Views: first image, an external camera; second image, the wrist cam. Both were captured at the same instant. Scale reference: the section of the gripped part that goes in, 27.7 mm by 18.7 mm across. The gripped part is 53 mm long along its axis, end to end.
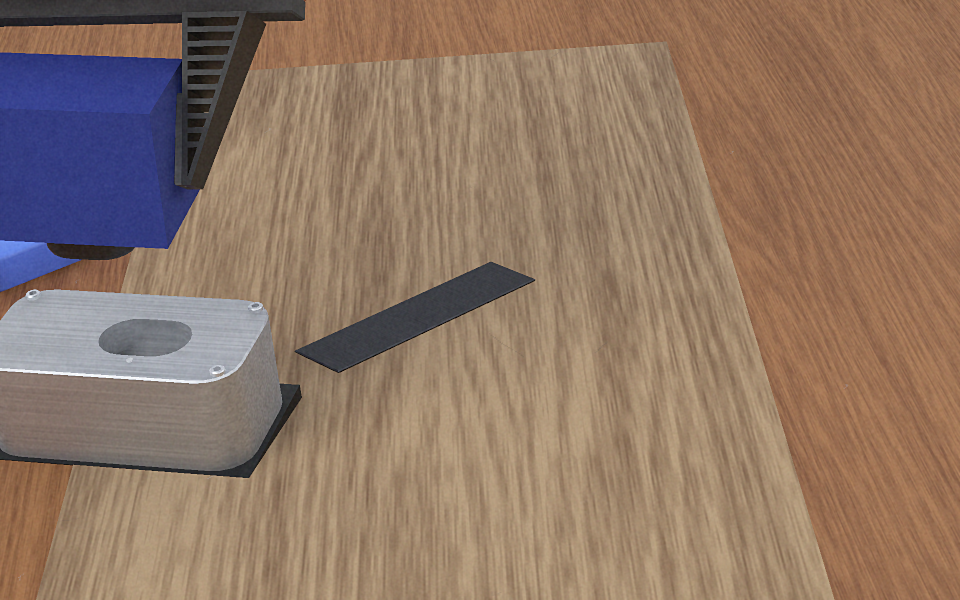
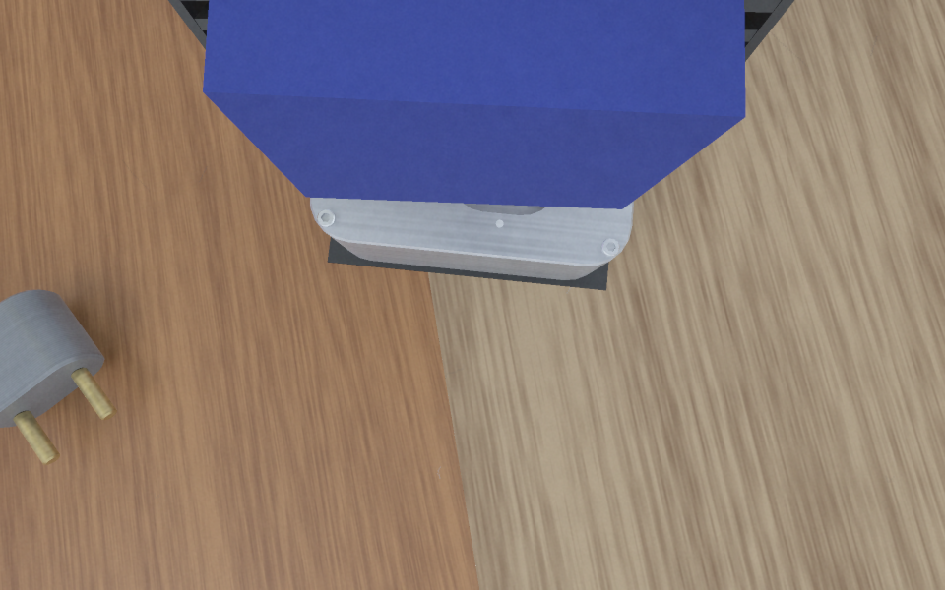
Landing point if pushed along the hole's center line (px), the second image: [468, 181]
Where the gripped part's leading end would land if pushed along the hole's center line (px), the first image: [113, 340]
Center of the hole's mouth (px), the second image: [504, 176]
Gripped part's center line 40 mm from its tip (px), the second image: [477, 23]

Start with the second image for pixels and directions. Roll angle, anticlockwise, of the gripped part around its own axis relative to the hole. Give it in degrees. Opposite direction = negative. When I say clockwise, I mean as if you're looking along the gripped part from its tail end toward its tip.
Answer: 4

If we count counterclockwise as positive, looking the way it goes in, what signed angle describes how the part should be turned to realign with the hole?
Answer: -4°

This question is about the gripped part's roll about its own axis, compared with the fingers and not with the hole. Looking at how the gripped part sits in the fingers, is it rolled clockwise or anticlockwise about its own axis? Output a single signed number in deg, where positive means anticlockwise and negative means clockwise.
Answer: 0
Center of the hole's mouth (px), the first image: [145, 337]
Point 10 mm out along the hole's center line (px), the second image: [506, 164]
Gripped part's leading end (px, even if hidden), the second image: [466, 133]
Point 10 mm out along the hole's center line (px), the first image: [139, 309]
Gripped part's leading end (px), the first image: [93, 243]

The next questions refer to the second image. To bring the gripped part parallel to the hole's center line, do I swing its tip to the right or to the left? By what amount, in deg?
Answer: Right, 3°

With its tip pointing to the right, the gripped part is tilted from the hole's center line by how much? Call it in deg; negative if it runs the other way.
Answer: -3
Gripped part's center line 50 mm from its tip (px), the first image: [69, 92]
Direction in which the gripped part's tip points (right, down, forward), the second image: [-0.05, 0.08, 1.00]

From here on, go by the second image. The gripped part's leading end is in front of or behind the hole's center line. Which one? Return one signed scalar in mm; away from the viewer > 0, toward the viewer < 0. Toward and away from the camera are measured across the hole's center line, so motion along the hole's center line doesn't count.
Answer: -2.3

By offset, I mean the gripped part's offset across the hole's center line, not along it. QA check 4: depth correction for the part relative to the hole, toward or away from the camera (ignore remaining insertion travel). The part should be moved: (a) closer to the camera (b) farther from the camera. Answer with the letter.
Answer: b

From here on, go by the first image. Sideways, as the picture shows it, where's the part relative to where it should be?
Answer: Too far left

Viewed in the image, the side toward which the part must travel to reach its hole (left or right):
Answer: Right
